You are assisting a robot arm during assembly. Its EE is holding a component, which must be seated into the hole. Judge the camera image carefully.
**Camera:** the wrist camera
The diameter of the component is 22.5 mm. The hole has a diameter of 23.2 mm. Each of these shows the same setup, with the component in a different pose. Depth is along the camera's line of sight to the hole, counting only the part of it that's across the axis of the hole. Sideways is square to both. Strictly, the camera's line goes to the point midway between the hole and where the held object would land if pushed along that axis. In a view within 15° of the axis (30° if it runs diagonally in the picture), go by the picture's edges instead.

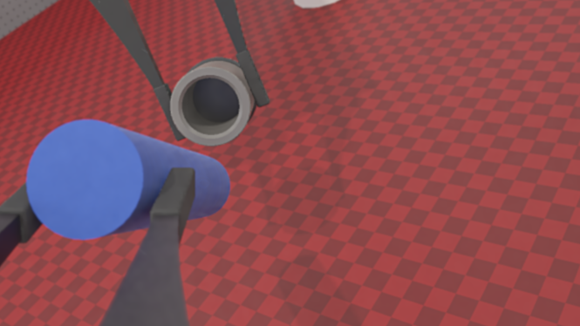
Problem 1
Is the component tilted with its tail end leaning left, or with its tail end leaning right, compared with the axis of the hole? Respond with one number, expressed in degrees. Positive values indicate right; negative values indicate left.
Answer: -3

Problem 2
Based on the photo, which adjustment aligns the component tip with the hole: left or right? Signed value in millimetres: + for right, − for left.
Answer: 1.4
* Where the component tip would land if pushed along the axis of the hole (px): (207,170)

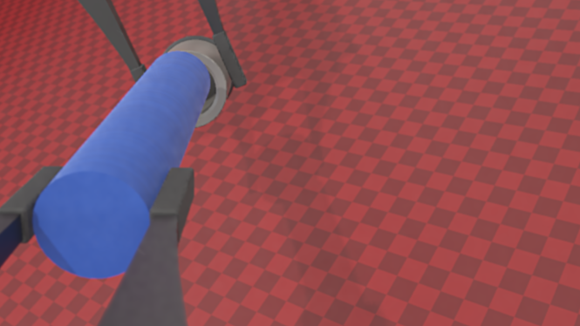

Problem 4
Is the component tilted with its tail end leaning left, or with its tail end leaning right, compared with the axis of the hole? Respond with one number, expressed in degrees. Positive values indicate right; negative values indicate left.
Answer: 0

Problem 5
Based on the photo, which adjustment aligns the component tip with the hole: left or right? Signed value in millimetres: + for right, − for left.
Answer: -0.4
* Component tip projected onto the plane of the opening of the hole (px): (187,70)

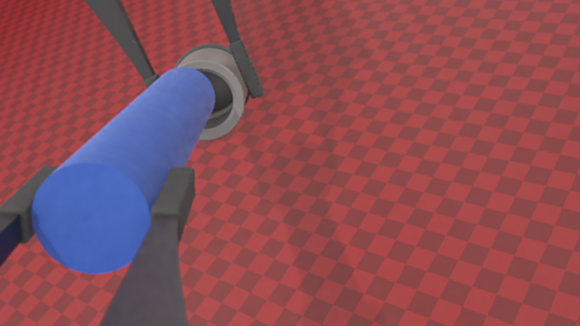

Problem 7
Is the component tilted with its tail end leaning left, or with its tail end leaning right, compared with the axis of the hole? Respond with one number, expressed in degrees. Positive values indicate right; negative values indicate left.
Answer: -1

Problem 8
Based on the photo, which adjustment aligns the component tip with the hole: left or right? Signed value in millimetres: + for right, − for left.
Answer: 5.3
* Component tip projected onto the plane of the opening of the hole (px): (189,89)

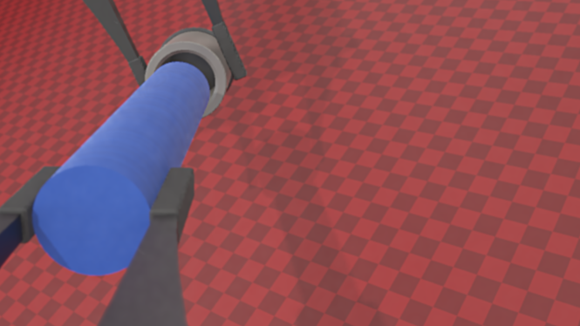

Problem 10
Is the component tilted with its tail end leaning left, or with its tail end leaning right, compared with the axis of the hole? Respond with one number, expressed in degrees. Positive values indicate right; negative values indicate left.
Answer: 0

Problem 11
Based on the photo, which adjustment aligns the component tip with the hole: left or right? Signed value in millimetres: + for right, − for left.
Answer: 0.0
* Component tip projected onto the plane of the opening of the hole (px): (185,82)

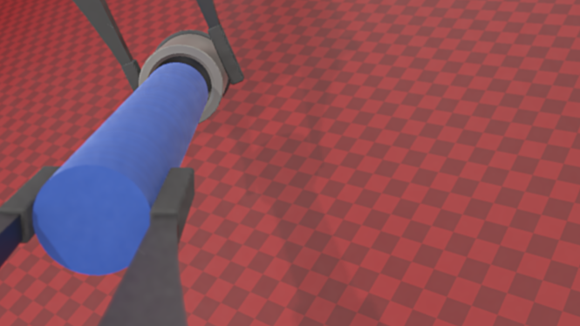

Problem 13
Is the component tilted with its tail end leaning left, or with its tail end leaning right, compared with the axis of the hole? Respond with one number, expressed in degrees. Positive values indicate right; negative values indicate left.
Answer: 0
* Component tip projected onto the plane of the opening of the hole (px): (180,87)

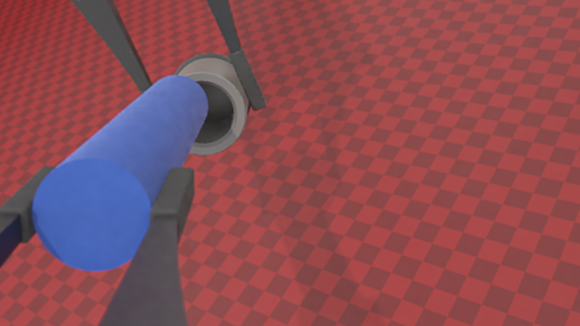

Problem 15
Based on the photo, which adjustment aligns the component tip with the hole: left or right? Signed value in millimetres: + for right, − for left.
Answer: 9.8
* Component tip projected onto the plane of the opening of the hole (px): (178,104)

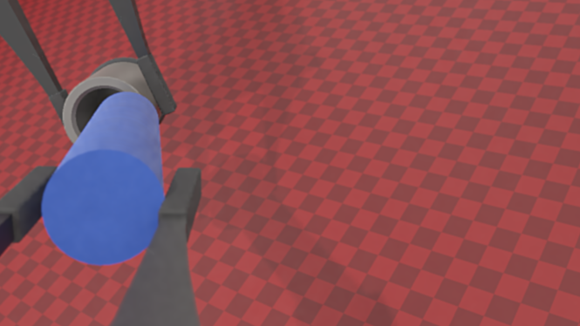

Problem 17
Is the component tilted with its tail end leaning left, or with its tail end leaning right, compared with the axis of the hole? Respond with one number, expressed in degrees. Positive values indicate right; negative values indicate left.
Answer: 11

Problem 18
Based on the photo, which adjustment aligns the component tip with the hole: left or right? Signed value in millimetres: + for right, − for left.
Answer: -8.4
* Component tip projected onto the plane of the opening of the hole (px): (129,120)

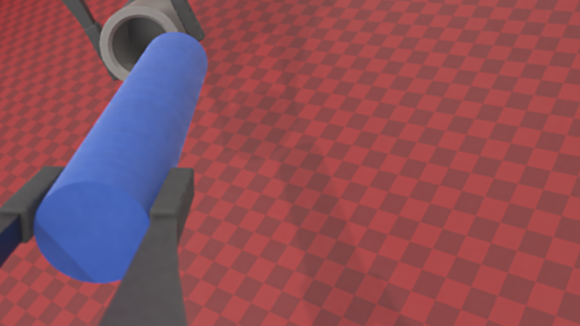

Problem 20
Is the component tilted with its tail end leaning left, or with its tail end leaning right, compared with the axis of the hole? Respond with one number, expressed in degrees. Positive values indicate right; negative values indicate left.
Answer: 0

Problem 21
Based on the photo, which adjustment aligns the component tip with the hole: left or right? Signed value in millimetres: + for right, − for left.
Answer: -16.8
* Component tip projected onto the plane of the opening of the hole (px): (184,49)
